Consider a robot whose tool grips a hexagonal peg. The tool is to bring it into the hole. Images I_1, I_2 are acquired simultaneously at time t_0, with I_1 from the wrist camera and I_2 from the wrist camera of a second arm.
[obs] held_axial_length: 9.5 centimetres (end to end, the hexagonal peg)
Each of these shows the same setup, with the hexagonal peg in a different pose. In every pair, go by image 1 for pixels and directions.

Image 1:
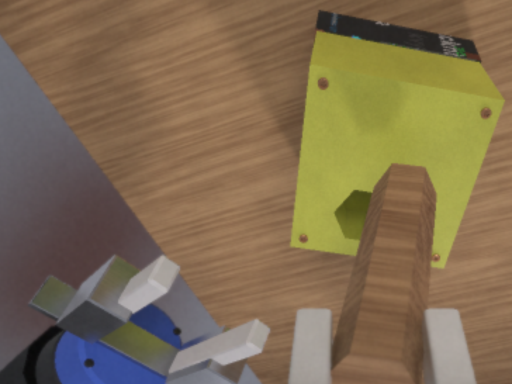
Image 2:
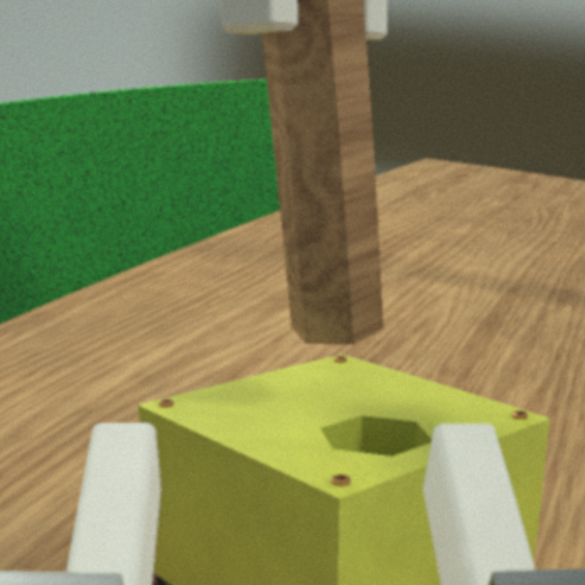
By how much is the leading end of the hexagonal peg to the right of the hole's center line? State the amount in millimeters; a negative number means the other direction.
17.3
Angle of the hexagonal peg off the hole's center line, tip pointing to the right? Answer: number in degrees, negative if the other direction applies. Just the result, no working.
9.7
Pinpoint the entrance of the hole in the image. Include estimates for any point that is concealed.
(365, 217)
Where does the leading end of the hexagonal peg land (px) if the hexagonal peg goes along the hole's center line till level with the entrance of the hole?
(401, 167)

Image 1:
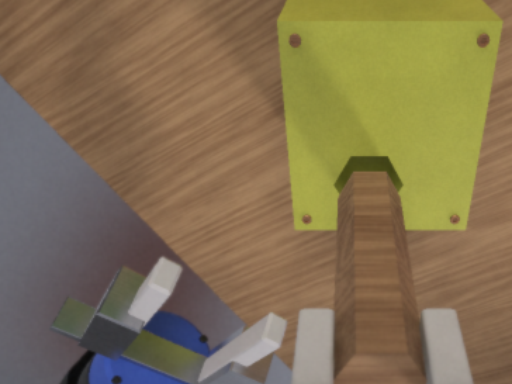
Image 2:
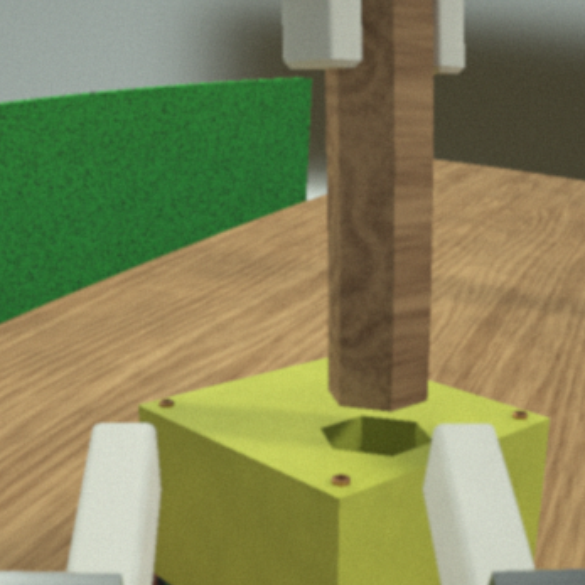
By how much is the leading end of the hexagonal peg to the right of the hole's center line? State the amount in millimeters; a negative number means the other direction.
0.0
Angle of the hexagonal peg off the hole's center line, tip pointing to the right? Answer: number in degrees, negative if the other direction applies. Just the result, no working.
0.0
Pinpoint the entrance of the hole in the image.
(368, 185)
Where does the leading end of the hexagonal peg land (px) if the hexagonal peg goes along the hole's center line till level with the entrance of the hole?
(368, 185)

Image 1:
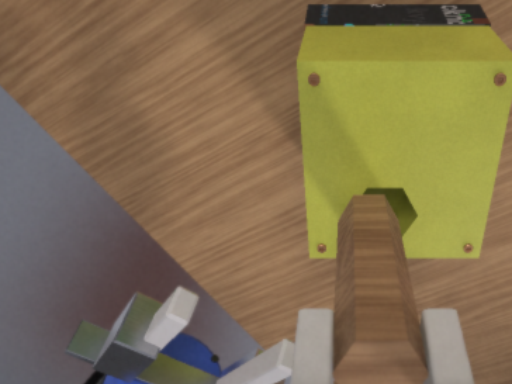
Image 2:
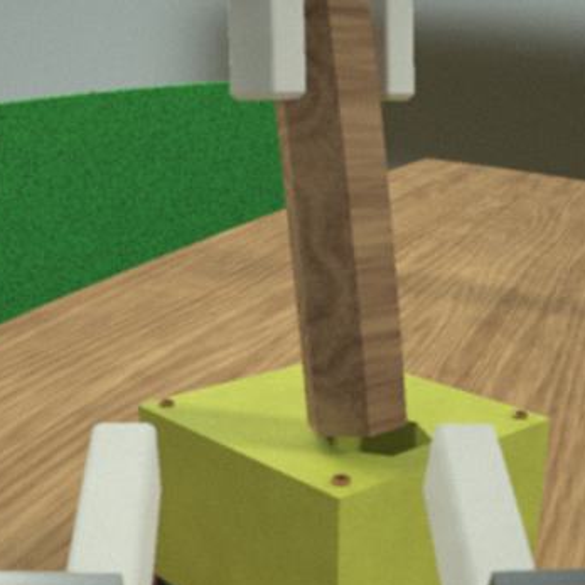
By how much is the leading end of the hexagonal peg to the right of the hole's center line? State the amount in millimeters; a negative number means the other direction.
-6.2
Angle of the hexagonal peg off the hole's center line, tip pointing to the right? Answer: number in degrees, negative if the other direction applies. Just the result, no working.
-0.9
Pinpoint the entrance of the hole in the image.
(383, 215)
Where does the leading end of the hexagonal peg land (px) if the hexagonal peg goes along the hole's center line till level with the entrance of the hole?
(368, 215)

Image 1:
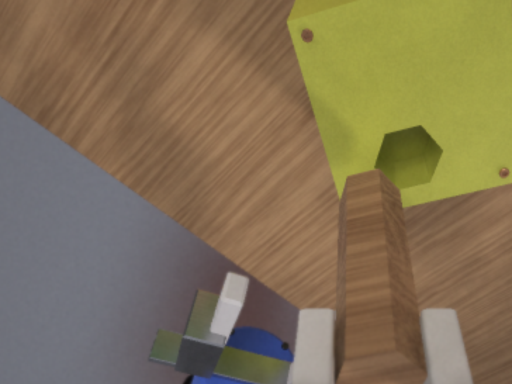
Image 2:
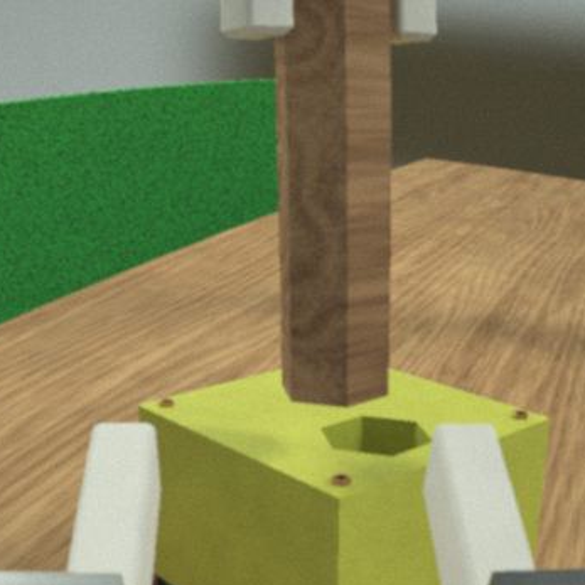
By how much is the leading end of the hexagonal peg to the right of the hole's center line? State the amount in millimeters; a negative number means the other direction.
-16.9
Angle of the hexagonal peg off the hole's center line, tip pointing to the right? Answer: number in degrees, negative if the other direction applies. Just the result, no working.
0.0
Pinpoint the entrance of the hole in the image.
(408, 159)
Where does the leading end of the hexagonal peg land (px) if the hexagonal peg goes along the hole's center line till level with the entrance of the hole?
(368, 178)

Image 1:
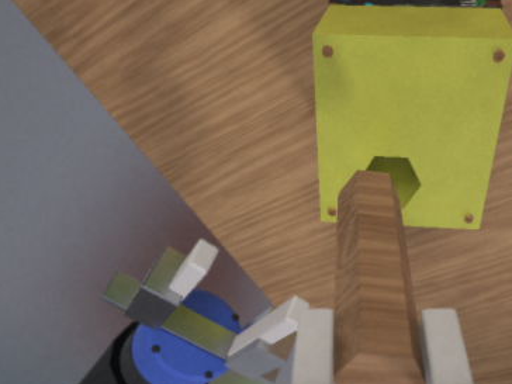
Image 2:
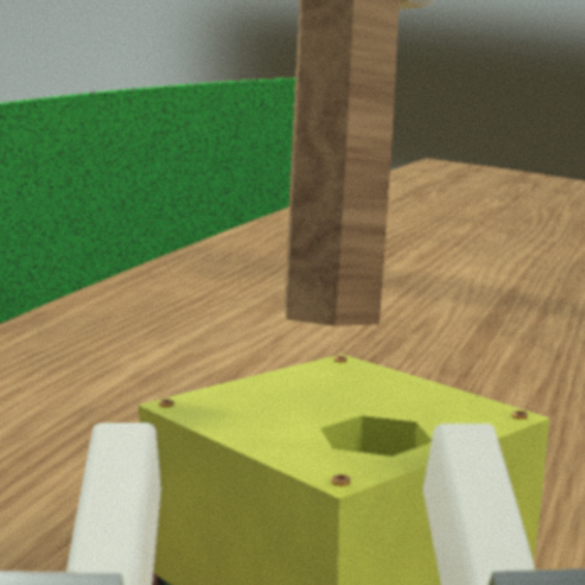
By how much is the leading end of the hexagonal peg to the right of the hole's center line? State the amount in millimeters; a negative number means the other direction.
-7.7
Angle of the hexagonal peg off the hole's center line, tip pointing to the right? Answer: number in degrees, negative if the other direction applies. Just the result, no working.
-5.6
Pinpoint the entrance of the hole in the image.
(389, 183)
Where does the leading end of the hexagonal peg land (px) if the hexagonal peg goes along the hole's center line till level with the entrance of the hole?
(373, 164)

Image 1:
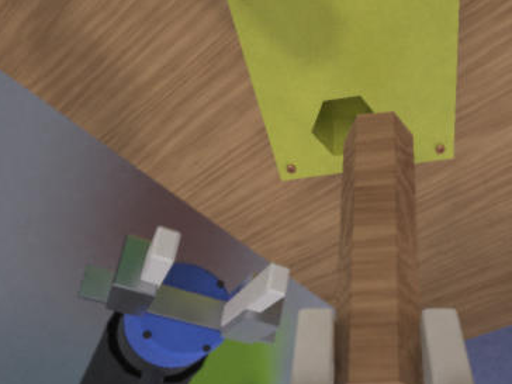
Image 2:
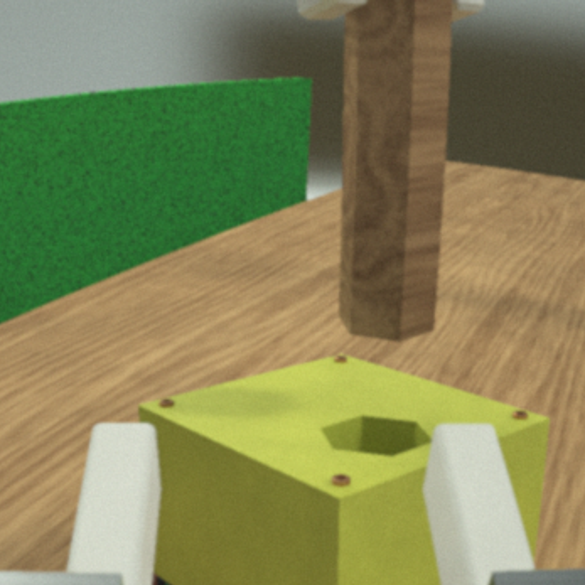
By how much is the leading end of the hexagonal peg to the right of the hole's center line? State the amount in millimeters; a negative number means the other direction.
11.4
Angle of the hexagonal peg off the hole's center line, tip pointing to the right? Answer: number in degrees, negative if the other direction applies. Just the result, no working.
3.8
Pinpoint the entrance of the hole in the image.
(346, 127)
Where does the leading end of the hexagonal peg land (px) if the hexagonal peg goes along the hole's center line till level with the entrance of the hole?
(374, 101)
